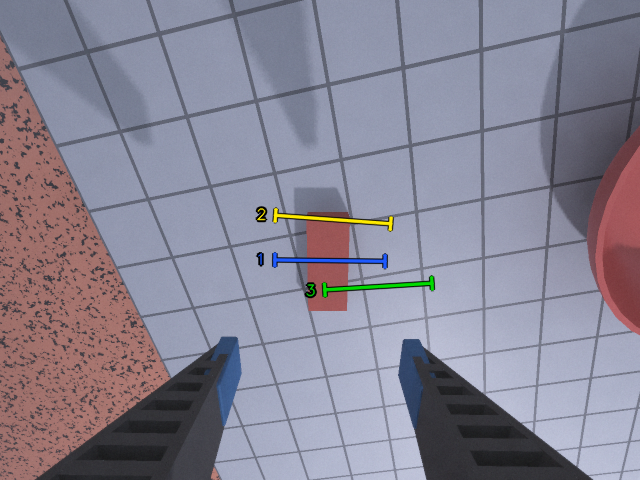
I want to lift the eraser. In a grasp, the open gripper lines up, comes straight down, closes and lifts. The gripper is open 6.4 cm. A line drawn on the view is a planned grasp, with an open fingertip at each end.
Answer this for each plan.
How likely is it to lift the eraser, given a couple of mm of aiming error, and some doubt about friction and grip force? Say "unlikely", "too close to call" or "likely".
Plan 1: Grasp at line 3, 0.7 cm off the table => unlikely
